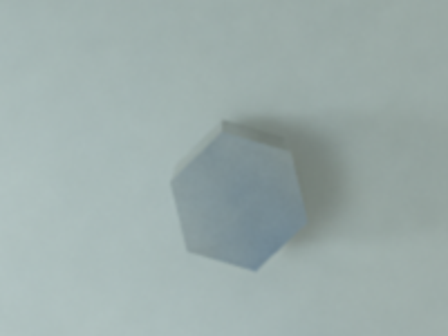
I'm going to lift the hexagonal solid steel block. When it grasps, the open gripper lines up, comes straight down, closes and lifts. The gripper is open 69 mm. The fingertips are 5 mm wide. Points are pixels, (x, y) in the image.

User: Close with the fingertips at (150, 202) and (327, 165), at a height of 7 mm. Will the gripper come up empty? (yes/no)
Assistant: no
